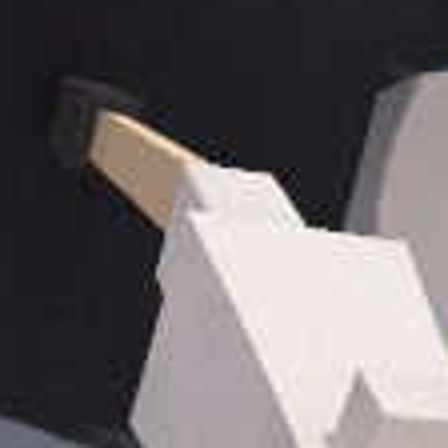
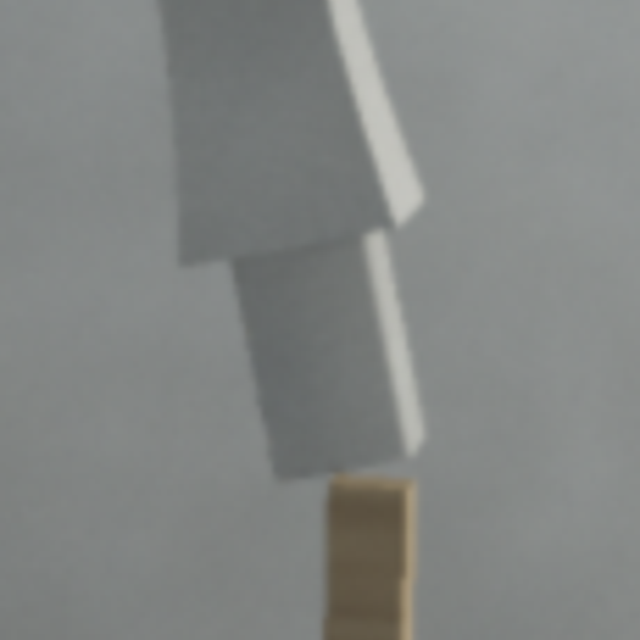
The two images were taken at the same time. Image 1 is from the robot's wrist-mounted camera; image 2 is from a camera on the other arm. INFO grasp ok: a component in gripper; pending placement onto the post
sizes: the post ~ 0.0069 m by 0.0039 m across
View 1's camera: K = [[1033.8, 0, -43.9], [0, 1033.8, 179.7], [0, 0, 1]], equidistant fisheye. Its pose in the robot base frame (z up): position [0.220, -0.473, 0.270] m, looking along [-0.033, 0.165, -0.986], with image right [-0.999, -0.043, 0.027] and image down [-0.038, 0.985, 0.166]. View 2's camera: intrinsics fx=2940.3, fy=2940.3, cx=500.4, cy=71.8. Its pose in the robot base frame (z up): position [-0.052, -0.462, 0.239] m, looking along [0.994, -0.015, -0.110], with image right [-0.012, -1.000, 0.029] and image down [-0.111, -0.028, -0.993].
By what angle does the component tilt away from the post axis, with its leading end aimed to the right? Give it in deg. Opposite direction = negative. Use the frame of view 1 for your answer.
3
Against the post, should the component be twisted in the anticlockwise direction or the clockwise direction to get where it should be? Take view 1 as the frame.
clockwise
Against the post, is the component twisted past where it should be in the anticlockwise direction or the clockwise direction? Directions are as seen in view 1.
anticlockwise
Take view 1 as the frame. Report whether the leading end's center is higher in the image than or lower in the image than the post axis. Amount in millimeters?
lower, 1.8 mm
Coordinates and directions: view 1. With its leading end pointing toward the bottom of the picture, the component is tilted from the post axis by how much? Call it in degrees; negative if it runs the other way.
-13
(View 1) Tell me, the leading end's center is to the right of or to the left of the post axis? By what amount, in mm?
right, 1.2 mm
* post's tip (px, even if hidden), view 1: (196, 203)
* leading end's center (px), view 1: (214, 226)
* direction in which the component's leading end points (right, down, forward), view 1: [0.02, -0.38, 0.93]
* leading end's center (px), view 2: (351, 460)
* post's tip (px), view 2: (371, 481)
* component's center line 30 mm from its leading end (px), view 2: (281, 115)
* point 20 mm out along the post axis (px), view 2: (377, 251)
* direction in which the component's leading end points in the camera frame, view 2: [0.19, 0.98, 0.08]
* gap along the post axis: 2.2 mm
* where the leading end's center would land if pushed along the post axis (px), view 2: (350, 485)
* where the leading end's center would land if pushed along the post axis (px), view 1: (208, 221)
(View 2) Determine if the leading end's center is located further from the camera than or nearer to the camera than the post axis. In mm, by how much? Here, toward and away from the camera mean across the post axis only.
nearer, 1.3 mm
